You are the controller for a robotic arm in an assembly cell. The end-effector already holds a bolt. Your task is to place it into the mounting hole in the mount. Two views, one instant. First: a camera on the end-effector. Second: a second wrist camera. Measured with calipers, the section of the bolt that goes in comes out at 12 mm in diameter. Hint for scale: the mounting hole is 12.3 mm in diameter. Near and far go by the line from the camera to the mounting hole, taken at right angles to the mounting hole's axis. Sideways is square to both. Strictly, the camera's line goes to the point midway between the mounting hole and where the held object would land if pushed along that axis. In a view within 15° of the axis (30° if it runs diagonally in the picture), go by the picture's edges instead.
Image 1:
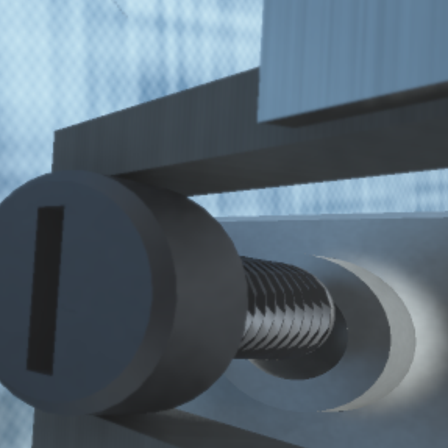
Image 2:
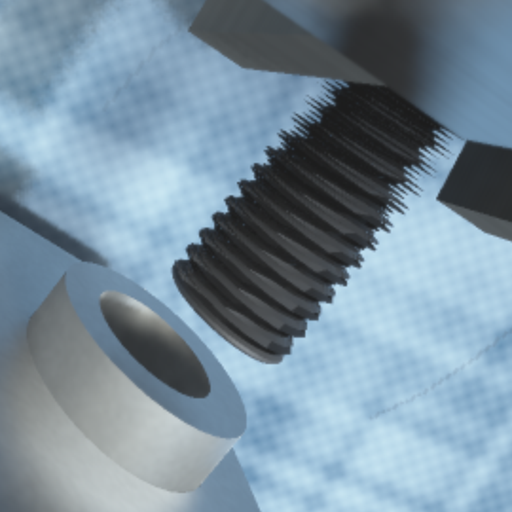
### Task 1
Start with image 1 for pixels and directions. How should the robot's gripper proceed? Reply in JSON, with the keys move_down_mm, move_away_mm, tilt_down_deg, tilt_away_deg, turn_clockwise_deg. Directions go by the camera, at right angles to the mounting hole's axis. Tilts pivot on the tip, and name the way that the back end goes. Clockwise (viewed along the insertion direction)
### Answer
{"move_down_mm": 2.4, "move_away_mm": 1.8, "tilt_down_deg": 0, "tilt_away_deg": 0, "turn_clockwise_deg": 0}
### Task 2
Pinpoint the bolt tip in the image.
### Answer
(277, 310)
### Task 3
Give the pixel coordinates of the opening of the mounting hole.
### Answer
(287, 330)
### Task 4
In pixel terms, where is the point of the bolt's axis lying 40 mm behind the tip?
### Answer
(45, 289)
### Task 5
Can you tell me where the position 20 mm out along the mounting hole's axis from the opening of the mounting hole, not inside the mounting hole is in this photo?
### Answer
(194, 324)
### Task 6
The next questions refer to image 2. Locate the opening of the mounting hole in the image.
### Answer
(154, 341)
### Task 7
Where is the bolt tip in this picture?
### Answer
(223, 314)
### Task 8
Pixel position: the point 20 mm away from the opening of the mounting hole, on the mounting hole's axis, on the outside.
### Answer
(288, 173)
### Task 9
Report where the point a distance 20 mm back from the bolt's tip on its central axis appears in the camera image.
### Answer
(365, 139)
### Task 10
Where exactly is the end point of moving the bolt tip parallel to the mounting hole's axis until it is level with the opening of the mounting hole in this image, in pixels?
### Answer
(180, 366)
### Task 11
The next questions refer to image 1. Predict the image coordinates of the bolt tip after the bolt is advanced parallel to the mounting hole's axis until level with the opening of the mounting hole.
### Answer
(305, 313)
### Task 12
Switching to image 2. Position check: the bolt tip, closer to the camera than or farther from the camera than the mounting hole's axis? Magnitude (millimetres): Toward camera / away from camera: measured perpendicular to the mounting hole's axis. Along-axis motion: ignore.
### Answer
0 mm
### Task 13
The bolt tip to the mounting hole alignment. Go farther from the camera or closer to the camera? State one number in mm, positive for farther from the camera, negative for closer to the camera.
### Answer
0
